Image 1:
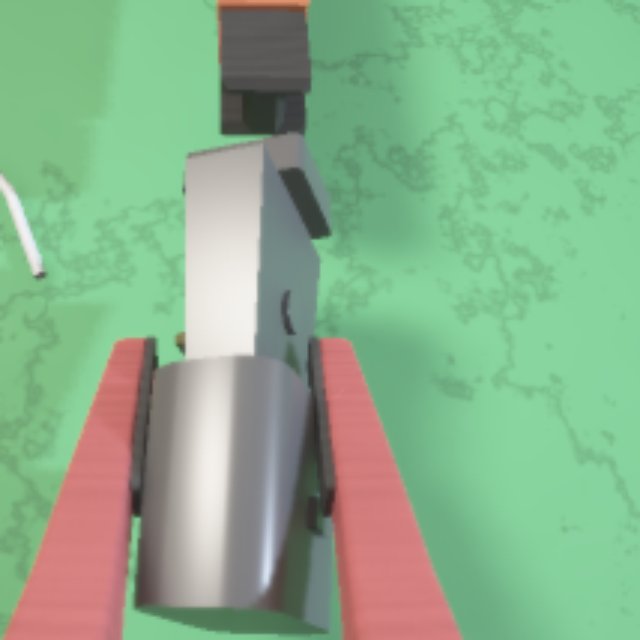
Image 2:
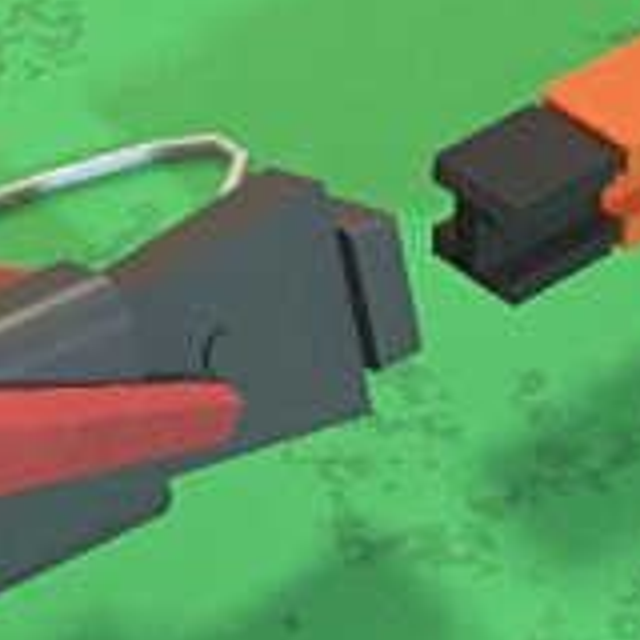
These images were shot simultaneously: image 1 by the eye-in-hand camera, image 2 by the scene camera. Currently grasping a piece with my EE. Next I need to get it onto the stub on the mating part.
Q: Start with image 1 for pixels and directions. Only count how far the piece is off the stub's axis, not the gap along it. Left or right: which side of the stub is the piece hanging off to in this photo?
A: left
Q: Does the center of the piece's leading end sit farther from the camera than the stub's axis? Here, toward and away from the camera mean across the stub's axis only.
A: No
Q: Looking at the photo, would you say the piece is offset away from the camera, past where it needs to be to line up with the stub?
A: No
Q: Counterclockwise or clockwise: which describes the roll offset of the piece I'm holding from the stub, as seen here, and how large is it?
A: Counterclockwise, 20.1°.
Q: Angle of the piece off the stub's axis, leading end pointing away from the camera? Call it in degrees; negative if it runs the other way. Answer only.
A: 1.3
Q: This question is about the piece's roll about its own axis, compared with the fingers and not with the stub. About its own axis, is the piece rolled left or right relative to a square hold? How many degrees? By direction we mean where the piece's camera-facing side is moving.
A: 20.1 degrees left
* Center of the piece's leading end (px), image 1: (260, 178)
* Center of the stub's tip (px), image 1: (264, 114)
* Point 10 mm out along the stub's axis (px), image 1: (265, 150)
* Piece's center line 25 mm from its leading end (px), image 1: (255, 288)
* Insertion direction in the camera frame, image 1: [0.00, -0.93, 0.37]
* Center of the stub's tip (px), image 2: (464, 236)
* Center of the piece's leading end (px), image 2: (365, 269)
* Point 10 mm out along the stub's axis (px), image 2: (415, 262)
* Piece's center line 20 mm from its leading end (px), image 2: (260, 318)
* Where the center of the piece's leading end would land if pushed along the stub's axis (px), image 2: (459, 218)
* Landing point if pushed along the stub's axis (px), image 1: (259, 105)
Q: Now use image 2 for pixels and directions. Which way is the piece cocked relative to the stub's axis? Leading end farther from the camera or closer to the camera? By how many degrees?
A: 1.2 degrees closer
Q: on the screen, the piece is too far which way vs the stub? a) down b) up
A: b
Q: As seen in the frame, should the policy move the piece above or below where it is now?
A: Below
